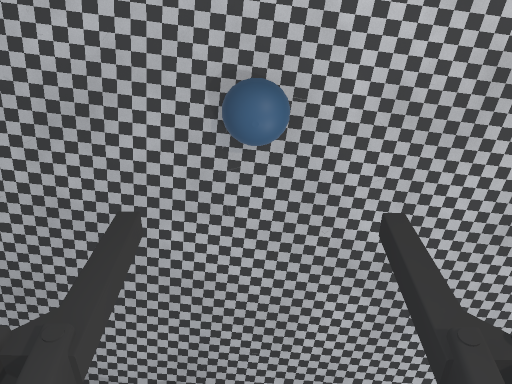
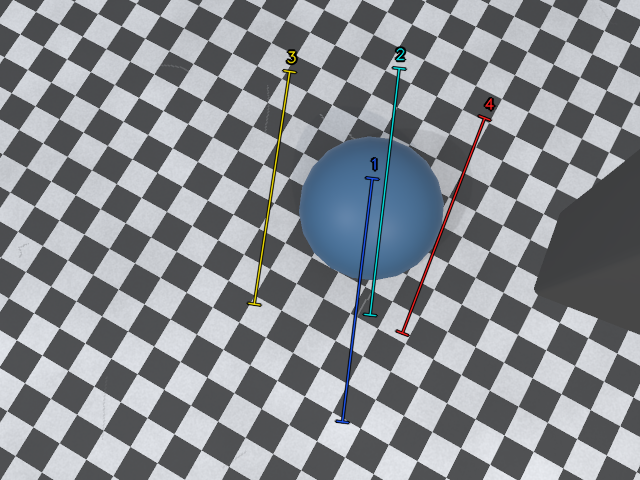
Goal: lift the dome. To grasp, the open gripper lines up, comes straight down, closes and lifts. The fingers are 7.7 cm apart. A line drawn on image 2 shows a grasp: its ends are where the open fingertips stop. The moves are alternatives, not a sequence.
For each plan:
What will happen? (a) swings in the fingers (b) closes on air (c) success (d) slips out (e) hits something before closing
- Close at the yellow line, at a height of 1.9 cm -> b
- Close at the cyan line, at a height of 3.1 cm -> b
